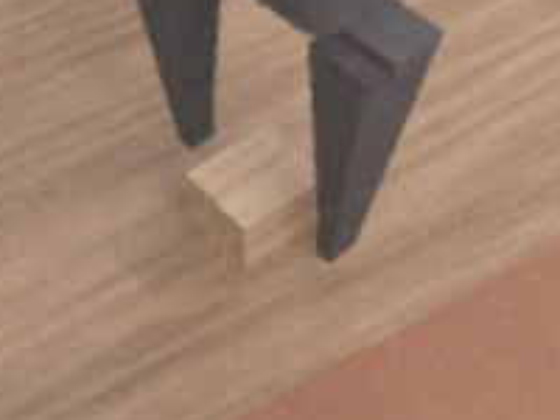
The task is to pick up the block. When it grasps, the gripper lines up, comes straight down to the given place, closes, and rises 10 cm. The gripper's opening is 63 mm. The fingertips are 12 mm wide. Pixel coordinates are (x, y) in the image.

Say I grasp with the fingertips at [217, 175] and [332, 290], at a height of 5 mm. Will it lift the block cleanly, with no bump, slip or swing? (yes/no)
yes
